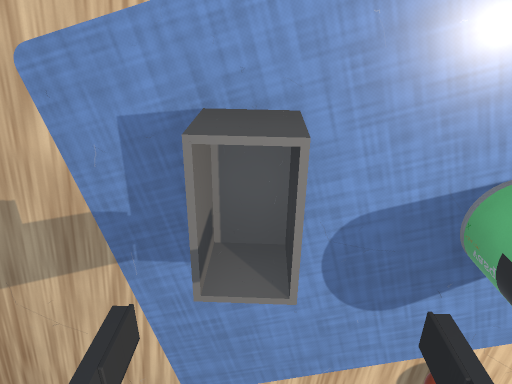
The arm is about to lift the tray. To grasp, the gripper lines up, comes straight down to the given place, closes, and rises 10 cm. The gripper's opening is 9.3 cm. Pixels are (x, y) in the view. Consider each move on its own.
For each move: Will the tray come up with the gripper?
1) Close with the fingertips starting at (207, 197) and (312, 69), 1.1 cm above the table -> No
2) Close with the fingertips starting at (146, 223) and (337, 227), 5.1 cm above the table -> Yes
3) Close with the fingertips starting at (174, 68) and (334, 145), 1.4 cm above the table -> No
